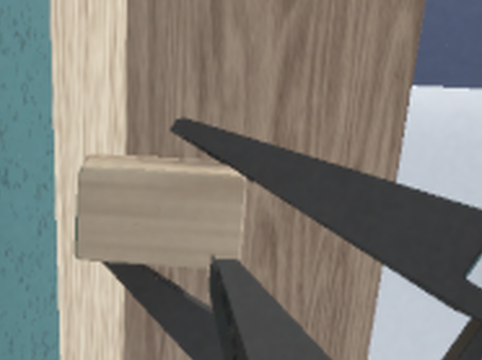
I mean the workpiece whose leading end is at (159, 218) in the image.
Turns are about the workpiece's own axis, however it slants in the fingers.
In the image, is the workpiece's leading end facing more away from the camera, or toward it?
Toward

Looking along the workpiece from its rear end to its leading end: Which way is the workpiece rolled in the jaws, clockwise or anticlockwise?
Clockwise
